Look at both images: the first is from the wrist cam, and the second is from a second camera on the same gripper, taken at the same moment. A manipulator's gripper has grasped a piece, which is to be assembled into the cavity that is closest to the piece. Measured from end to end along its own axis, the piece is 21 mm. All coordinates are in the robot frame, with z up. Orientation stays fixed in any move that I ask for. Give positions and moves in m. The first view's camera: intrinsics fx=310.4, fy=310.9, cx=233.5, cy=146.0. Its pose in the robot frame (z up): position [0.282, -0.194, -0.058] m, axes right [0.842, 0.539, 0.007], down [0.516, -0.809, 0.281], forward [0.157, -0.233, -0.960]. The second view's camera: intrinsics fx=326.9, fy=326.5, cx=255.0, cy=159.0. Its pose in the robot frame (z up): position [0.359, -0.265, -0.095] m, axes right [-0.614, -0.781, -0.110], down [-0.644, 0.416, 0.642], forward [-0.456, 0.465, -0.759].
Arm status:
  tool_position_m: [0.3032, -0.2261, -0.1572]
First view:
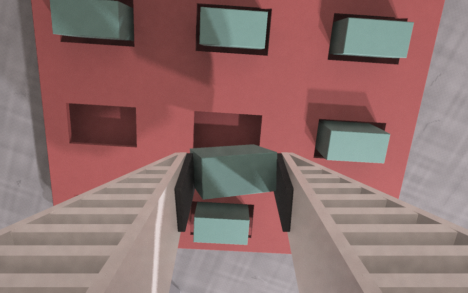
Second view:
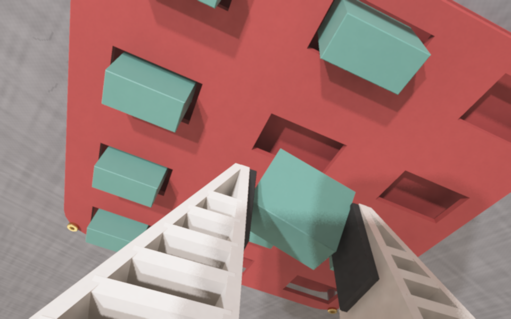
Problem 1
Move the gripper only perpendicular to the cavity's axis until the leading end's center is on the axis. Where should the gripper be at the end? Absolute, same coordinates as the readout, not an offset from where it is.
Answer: [0.3010, -0.2206, -0.1572]
